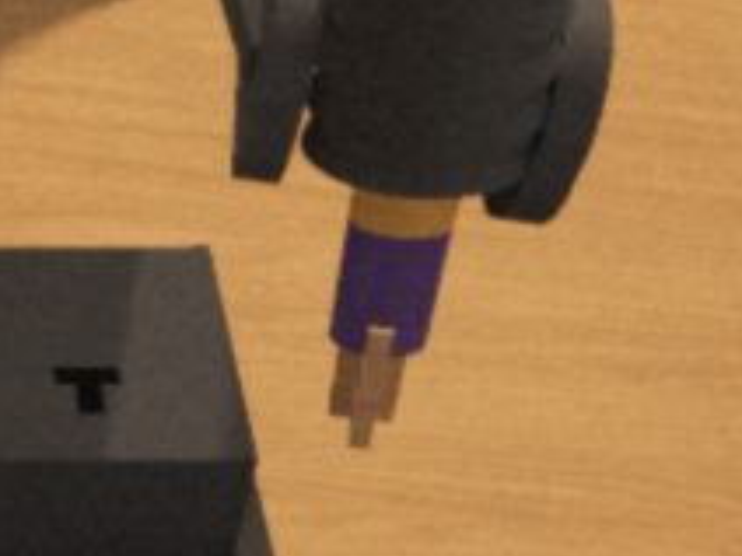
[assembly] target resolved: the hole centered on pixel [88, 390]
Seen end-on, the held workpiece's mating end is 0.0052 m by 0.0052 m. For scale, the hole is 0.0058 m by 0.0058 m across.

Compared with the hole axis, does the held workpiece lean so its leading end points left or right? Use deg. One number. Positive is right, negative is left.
5
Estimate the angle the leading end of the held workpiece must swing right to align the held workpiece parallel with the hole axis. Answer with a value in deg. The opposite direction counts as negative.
-5
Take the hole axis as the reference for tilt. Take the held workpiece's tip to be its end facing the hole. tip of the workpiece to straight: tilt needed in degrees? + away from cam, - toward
-2°
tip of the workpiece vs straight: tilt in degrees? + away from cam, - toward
+2°
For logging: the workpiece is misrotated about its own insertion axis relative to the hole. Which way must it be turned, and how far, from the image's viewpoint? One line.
counterclockwise 14 degrees
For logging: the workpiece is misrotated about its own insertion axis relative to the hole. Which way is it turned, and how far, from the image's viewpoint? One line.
clockwise 14 degrees
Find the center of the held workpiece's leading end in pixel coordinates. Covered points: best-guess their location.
(359, 426)
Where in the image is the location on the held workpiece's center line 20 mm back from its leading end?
(396, 240)
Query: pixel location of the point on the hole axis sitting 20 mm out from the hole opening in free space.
(112, 203)
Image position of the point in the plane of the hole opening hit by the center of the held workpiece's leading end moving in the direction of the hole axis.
(358, 429)
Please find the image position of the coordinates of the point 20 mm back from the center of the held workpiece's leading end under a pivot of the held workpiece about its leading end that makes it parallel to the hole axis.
(420, 238)
